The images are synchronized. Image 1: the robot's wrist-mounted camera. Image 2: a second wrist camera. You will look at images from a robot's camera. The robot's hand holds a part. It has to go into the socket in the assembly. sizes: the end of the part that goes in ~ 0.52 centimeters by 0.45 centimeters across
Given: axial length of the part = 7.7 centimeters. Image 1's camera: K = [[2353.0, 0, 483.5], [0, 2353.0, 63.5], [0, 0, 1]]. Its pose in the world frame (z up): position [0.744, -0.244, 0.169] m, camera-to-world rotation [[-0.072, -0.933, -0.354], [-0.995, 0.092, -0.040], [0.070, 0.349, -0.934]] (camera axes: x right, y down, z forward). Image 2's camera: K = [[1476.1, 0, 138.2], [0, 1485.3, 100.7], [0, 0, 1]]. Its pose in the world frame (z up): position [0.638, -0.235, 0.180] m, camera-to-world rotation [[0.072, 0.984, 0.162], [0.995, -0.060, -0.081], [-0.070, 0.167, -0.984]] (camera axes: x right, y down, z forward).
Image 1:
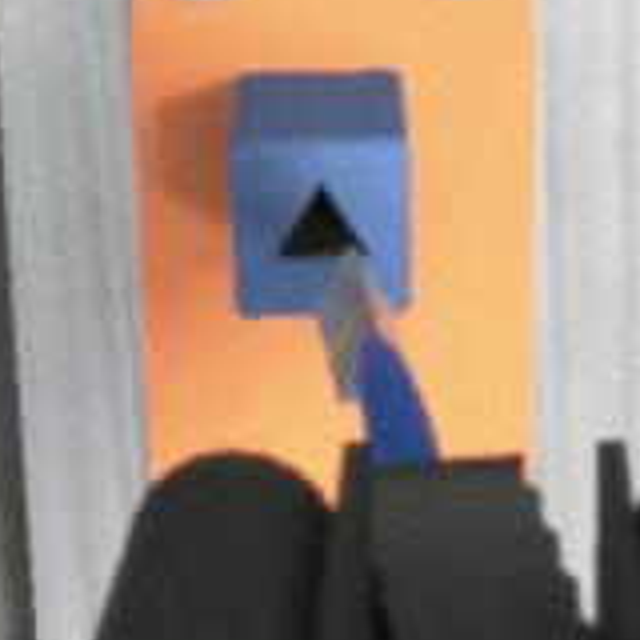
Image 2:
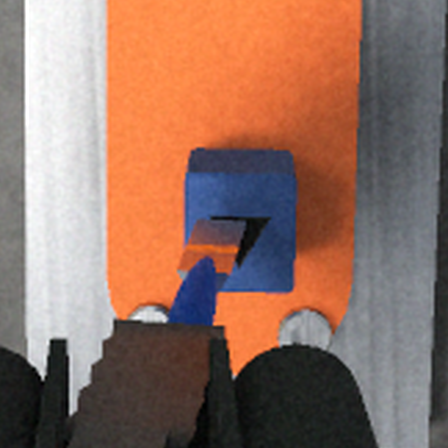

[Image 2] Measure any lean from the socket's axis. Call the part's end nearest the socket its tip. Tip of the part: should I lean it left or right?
Left.

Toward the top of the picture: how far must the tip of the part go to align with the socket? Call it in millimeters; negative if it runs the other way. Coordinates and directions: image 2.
-1.5
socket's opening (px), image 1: (322, 232)
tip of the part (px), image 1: (351, 284)
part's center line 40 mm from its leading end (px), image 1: (442, 577)
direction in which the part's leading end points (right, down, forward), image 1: [-0.17, -0.27, 0.95]
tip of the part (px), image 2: (221, 232)
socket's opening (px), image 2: (239, 234)
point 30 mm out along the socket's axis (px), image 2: (238, 321)
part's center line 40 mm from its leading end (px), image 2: (164, 397)
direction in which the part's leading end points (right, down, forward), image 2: [0.17, -0.24, 0.96]
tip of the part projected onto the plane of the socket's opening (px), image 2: (222, 220)
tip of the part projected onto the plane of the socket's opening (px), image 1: (350, 251)

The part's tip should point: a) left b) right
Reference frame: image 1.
b

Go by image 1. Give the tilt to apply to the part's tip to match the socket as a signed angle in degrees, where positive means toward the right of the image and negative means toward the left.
+6°
